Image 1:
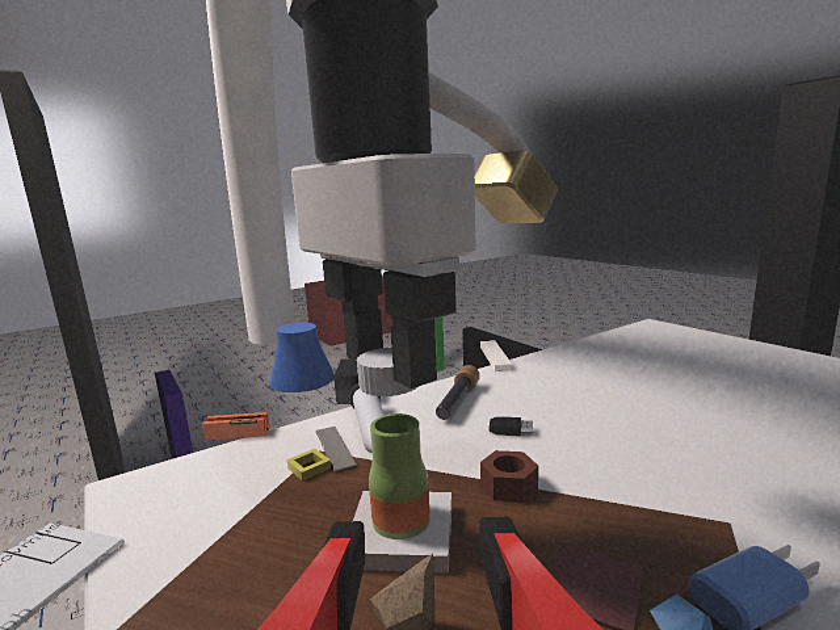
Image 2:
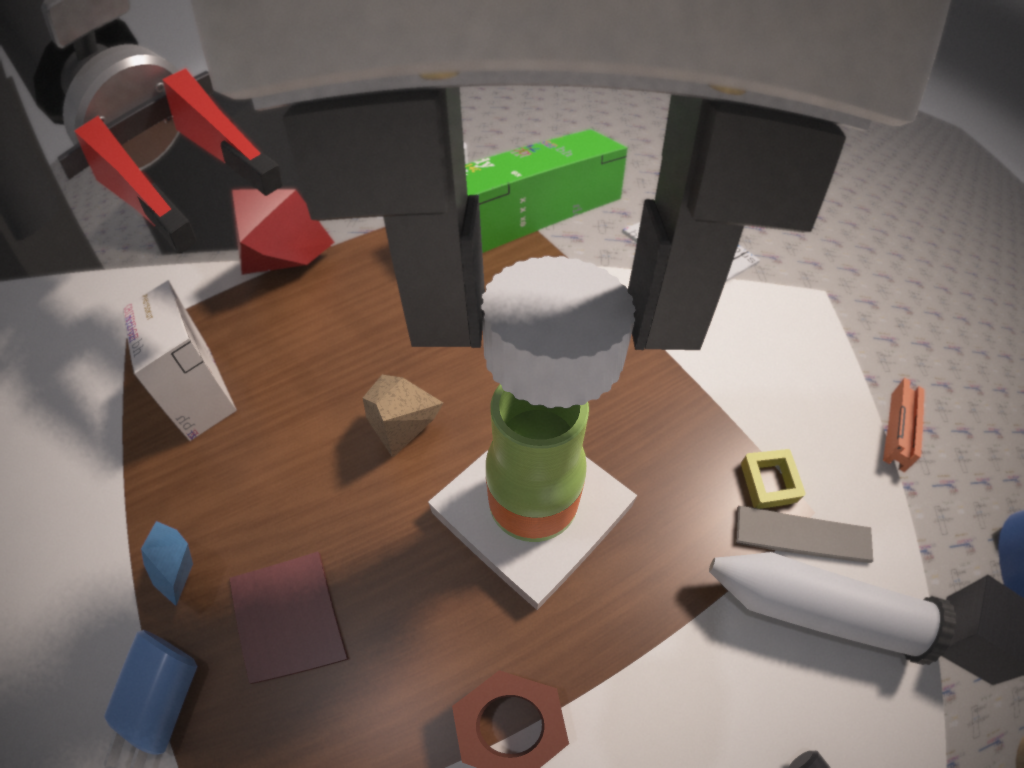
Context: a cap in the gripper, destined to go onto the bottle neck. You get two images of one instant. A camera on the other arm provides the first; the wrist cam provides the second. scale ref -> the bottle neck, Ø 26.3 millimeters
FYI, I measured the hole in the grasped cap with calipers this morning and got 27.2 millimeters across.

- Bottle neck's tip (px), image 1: [394, 423]
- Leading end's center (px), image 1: [390, 384]
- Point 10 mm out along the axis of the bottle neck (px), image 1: [393, 406]
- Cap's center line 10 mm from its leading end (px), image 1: [388, 366]
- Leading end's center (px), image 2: [554, 351]
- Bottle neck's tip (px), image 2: [539, 405]
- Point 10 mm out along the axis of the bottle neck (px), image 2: [541, 381]
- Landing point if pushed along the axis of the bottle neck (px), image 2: [549, 406]
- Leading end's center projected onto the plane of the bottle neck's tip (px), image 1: [392, 421]

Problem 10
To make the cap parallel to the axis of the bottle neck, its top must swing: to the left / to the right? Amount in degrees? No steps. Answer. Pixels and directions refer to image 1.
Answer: 1.0° right

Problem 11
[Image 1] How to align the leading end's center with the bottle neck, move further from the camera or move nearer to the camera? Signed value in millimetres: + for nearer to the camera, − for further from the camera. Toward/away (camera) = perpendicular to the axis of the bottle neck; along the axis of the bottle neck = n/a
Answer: +2.5

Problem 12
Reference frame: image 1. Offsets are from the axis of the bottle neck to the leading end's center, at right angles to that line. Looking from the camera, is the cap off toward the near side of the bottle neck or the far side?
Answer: Far side

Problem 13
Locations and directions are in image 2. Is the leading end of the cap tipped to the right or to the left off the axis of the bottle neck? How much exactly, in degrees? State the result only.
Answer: 0.6° left
